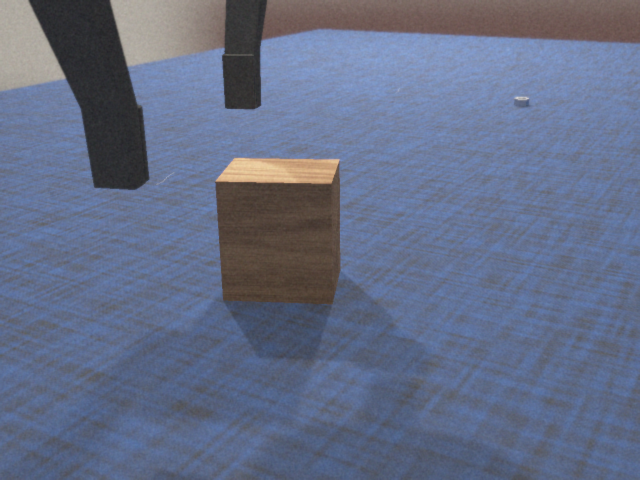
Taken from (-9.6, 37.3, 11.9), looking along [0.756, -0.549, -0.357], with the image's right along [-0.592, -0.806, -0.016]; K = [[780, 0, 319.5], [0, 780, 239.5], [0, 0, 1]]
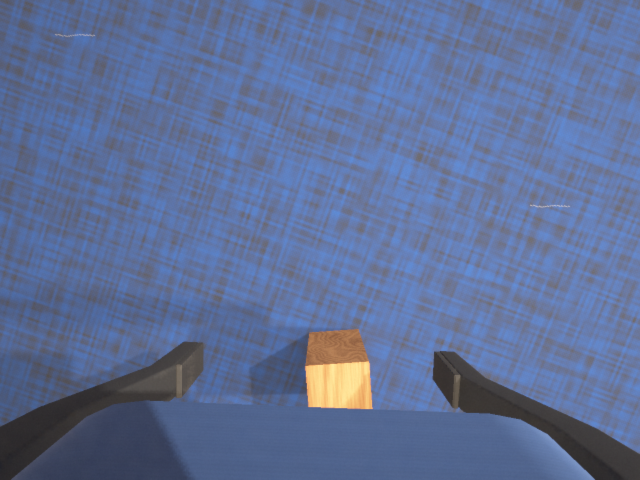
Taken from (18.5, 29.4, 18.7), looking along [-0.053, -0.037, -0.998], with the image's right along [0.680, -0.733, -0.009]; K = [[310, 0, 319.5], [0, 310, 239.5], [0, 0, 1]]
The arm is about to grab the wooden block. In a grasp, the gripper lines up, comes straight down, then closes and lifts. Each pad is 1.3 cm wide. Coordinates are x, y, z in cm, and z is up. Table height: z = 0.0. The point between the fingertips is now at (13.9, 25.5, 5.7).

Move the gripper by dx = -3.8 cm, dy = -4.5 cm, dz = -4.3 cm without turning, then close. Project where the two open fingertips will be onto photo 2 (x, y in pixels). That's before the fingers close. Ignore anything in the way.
(246, 422) and (416, 428)

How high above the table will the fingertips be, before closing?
1.4 cm

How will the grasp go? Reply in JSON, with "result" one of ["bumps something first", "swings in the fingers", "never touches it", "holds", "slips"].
{"result": "never touches it"}
